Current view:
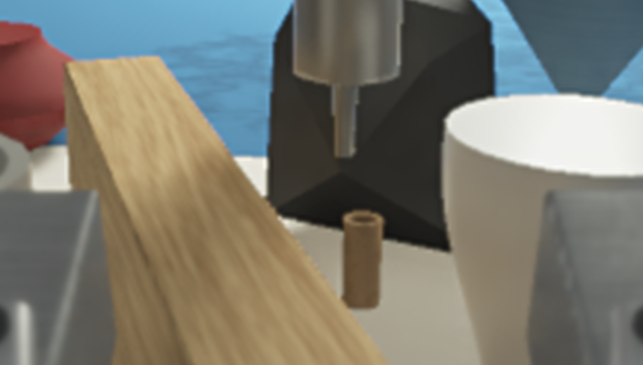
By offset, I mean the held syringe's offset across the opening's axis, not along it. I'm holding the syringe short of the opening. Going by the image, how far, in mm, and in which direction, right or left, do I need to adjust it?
5 mm, right
